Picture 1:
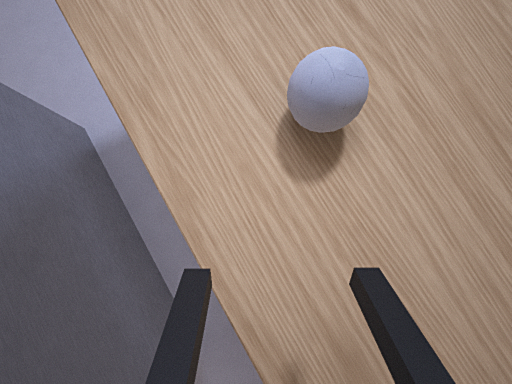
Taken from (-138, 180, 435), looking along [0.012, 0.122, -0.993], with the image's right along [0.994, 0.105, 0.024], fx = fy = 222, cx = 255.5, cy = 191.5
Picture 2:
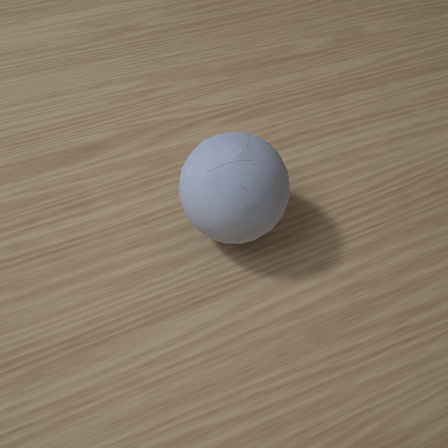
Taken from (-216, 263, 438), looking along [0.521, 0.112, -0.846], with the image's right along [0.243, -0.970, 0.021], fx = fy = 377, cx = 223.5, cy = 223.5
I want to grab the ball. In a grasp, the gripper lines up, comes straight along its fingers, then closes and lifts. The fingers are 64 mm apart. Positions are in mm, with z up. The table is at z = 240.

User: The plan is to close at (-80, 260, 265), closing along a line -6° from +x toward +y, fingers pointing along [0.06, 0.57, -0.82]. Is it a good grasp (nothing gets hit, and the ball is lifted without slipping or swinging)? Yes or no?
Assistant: No
